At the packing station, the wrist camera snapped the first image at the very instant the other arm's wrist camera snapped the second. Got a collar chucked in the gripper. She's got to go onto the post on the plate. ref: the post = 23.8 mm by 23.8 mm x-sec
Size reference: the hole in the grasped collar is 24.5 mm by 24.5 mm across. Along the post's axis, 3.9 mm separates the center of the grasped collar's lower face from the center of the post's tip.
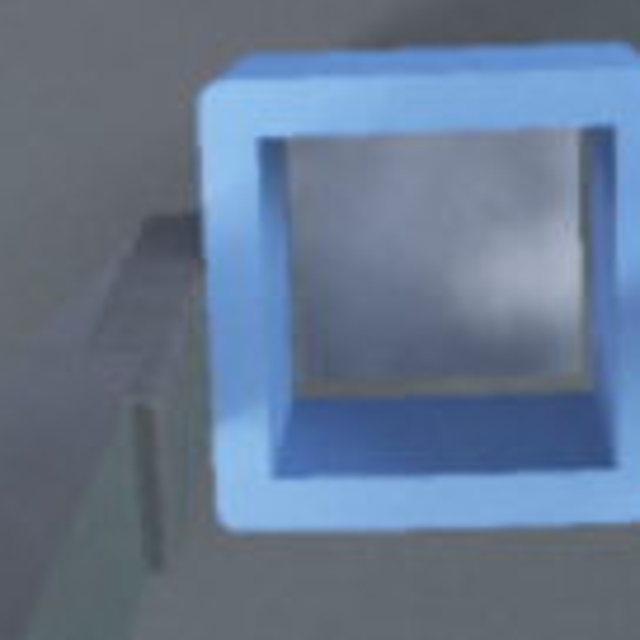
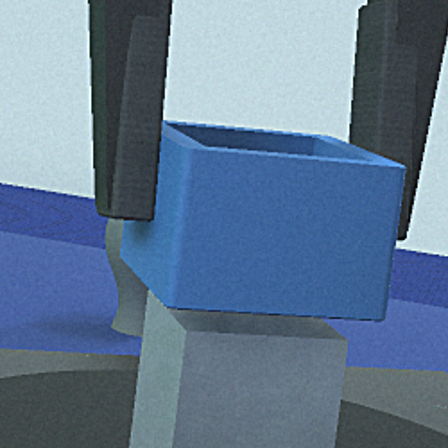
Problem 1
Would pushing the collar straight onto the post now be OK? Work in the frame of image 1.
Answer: Yes. It's lined up and straight, so push it straight on.
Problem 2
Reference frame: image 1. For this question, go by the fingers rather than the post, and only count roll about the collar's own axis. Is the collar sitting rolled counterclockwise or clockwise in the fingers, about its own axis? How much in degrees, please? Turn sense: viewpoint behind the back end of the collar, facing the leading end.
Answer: 0 degrees
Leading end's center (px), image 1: [438, 248]
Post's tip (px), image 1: [435, 238]
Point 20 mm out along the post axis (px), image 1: [436, 288]
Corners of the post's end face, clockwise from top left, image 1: [286, 99], [577, 89], [581, 373], [297, 380]
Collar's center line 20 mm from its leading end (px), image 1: [440, 301]
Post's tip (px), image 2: [244, 313]
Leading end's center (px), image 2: [245, 287]
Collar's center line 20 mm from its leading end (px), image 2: [262, 153]
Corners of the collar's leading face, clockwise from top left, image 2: [117, 256], [312, 269], [389, 322], [165, 309]
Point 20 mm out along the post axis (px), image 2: [261, 179]
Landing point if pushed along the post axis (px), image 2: [242, 313]
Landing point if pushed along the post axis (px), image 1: [438, 239]
